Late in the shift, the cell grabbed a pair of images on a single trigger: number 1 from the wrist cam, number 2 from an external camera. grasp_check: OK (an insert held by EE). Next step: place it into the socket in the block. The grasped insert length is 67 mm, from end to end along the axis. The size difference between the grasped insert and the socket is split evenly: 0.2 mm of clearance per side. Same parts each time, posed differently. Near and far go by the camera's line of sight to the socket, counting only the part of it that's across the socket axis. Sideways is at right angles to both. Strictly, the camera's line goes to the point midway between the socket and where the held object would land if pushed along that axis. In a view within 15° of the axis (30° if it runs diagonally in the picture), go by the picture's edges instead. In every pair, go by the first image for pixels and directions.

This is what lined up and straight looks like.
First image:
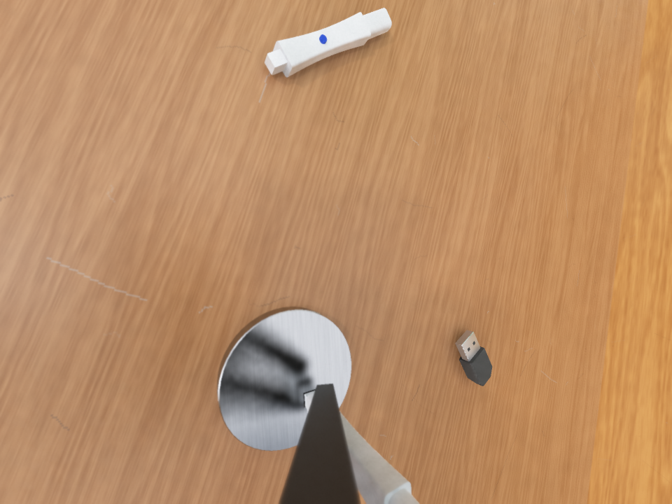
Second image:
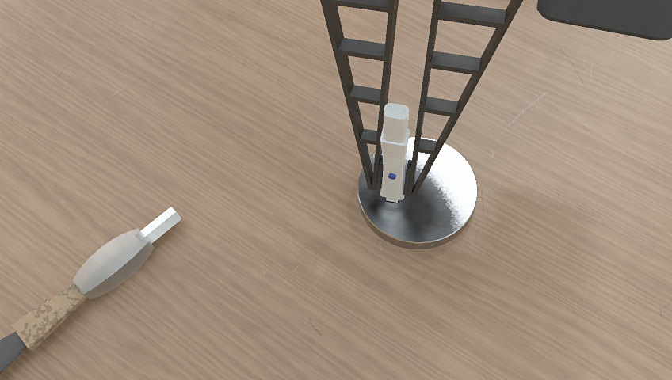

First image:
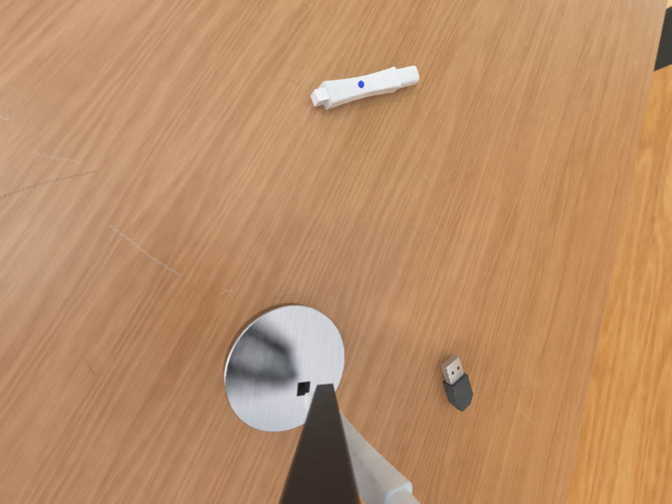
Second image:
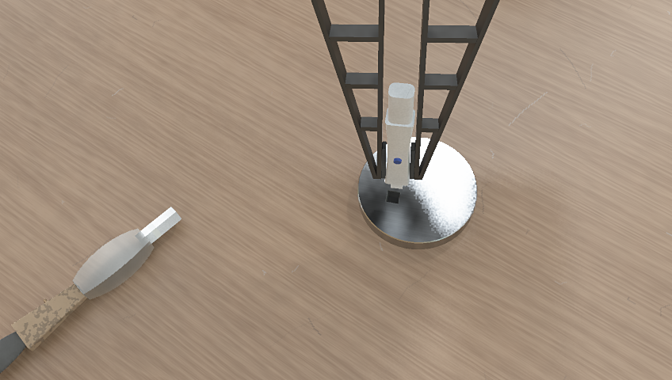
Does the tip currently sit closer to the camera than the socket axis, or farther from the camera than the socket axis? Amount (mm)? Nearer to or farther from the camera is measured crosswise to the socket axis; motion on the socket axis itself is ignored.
Closer, 1.8 mm
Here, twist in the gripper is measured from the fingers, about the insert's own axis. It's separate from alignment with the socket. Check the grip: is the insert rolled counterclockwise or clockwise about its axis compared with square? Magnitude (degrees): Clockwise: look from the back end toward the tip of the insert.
Clockwise, 5°
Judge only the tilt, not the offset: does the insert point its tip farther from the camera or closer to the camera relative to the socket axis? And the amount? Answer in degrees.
0°
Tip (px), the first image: [310, 398]
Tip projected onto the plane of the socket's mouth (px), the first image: [301, 385]

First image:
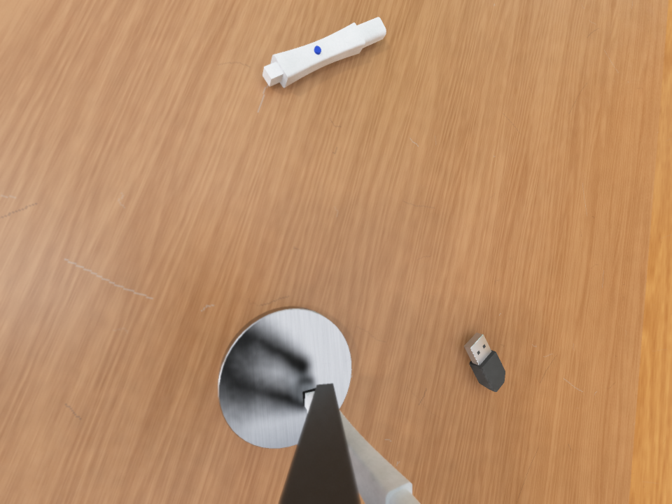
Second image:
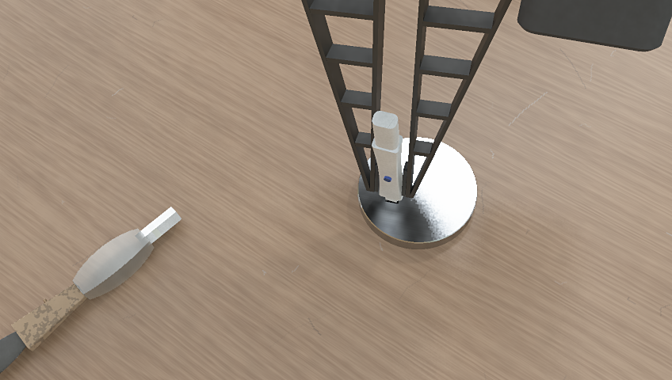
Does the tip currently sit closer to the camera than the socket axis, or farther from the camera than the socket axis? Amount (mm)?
0.0 mm
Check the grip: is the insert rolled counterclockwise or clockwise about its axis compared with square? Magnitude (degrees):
Clockwise, 6°
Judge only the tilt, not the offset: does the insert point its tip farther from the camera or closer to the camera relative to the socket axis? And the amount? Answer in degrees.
Closer, 4°
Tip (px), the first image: [310, 398]
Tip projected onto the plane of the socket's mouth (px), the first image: [310, 397]

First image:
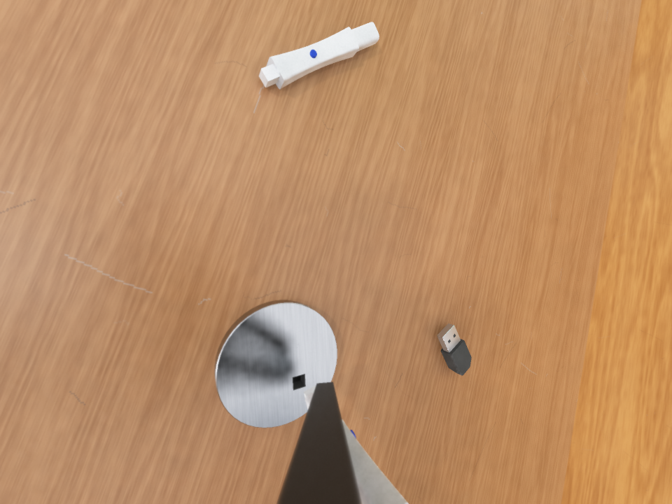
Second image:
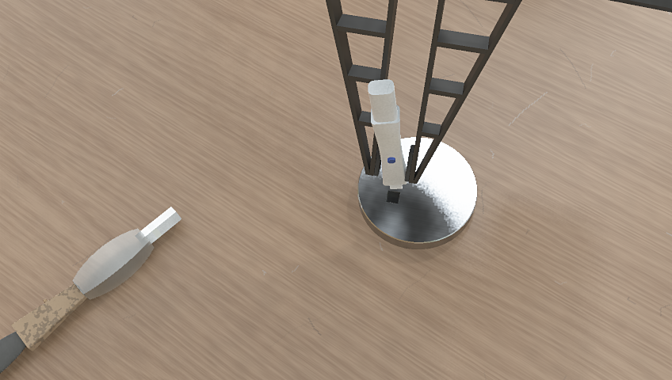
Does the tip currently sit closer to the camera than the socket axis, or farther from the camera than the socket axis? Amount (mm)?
Closer, 0.9 mm
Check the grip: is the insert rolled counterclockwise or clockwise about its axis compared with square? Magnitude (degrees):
Counterclockwise, 12°
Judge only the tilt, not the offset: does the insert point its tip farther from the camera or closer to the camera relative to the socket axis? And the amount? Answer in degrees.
Closer, 5°
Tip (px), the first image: [310, 393]
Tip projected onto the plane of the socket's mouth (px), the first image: [299, 379]

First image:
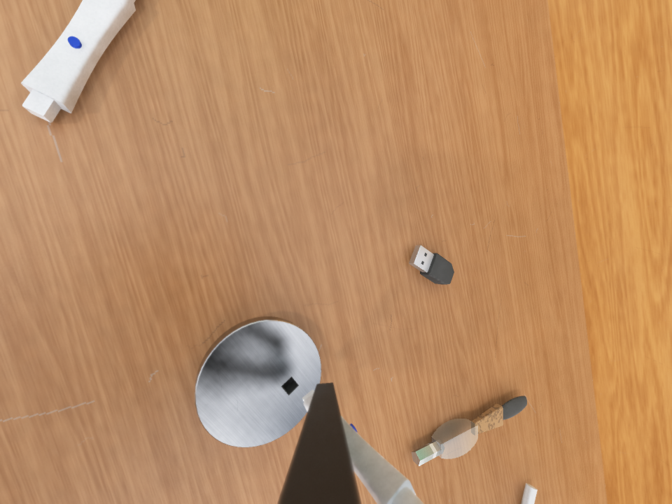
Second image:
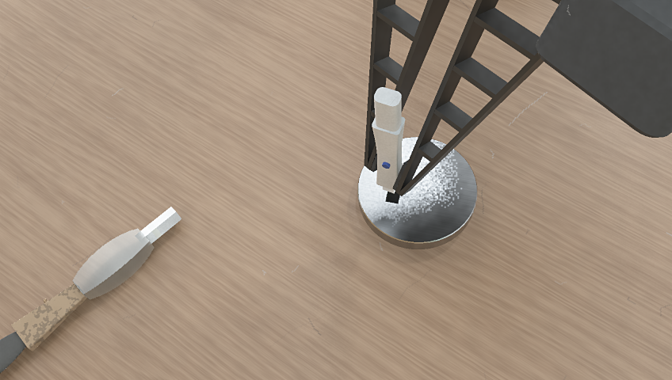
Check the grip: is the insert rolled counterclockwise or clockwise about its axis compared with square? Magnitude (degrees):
Counterclockwise, 22°
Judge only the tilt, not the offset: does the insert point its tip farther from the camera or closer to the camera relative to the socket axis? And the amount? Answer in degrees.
Closer, 1°
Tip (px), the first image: [309, 398]
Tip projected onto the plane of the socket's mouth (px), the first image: [296, 381]
